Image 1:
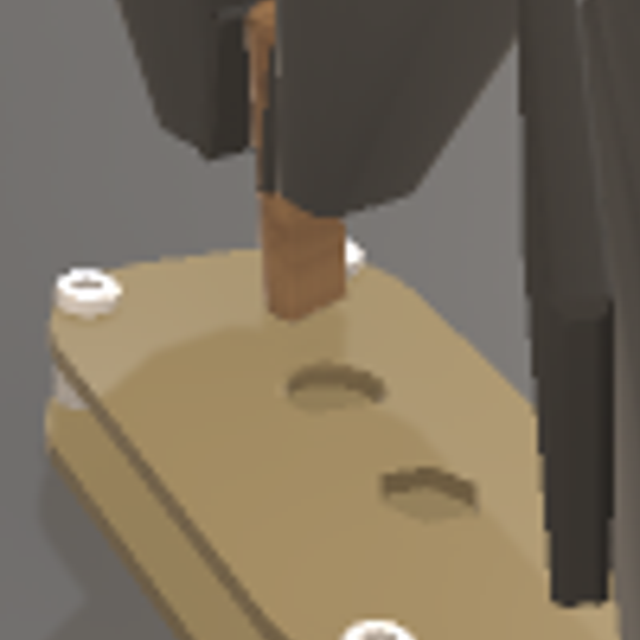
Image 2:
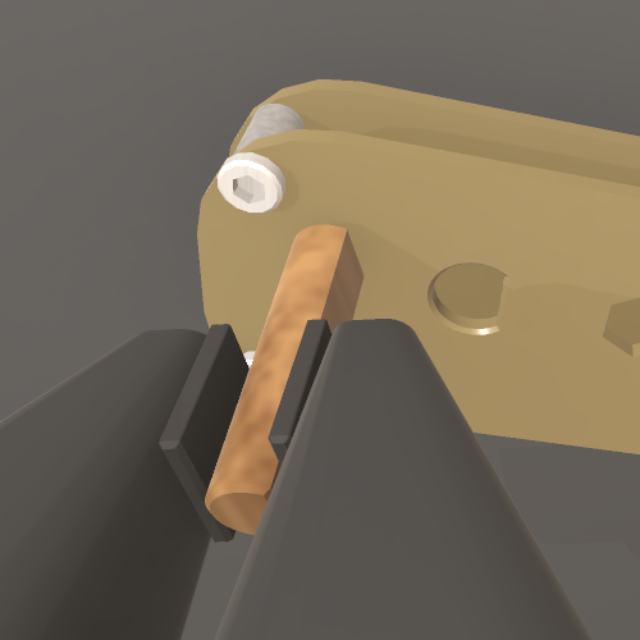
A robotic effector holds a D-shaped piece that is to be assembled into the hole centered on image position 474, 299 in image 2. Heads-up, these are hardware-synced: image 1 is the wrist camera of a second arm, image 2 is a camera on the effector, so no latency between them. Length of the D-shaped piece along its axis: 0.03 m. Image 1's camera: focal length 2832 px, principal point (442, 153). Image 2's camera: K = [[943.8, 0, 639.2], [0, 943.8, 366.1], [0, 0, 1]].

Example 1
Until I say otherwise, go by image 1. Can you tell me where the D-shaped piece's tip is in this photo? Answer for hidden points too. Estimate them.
(306, 304)
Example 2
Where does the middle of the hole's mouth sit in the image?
(333, 389)
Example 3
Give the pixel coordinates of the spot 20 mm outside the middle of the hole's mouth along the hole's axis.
(354, 184)
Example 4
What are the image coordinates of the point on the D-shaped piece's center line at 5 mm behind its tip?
(303, 257)
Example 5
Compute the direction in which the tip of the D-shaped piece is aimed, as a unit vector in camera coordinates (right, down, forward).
[0.03, 0.89, 0.46]
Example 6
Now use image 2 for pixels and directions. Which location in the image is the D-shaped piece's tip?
(334, 250)
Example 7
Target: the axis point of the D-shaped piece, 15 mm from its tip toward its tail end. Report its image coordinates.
(298, 369)
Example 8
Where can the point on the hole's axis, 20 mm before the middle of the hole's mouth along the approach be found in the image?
(454, 442)
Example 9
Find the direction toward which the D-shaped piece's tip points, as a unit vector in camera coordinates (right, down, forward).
[0.01, -0.78, 0.63]
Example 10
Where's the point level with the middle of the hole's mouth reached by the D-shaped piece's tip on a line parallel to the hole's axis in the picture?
(336, 246)
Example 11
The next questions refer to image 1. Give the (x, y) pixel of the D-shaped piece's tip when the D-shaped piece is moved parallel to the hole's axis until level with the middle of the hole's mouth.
(305, 310)
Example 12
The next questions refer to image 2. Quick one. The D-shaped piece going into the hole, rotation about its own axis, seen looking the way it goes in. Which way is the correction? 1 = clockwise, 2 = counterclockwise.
1
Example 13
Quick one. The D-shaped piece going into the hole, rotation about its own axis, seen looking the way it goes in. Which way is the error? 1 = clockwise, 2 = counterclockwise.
2
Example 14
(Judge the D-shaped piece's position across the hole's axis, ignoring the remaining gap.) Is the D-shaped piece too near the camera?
Yes
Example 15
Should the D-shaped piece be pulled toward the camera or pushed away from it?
pushed
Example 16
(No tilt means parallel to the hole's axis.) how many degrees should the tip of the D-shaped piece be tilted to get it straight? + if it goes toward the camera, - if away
-8°
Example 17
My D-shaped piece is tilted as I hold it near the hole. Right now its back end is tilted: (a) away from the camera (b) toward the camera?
a
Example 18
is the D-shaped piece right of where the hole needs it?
no
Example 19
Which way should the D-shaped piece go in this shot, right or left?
It should go right.
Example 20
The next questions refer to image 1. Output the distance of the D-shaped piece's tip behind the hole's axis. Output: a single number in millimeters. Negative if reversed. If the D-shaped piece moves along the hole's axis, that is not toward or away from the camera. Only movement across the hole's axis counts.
14
